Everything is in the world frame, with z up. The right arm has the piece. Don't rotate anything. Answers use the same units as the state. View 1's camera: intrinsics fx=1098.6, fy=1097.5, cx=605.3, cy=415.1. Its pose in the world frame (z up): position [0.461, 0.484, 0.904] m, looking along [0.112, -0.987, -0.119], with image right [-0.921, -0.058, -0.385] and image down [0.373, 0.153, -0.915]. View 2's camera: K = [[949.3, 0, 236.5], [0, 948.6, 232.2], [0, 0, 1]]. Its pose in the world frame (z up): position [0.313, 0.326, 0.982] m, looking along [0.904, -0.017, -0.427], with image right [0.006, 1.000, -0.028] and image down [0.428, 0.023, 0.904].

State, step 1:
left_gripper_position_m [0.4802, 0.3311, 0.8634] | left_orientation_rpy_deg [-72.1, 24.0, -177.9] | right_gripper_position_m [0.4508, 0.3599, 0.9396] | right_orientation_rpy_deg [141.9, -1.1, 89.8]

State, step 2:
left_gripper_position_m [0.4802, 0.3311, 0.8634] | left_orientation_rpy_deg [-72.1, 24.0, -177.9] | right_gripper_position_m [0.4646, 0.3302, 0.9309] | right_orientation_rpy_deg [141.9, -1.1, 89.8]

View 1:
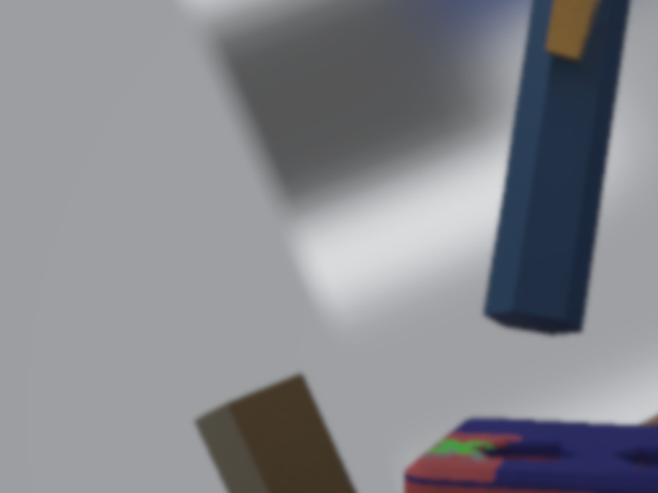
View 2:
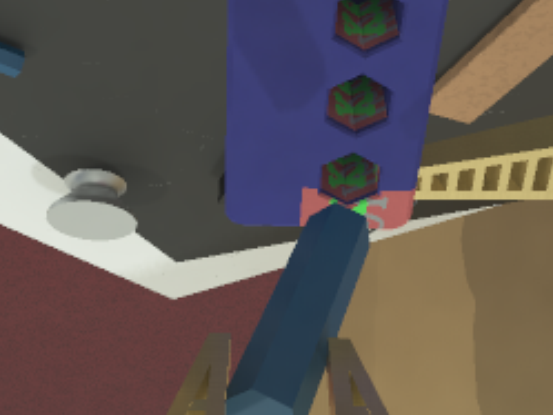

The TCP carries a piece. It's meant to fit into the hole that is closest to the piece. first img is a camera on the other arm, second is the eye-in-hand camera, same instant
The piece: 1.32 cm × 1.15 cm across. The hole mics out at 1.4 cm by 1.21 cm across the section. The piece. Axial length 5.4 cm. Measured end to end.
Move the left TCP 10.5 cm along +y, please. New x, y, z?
[0.4802, 0.4361, 0.8634]
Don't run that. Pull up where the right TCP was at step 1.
[0.4508, 0.3599, 0.9396]
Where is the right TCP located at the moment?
[0.4646, 0.3302, 0.9309]
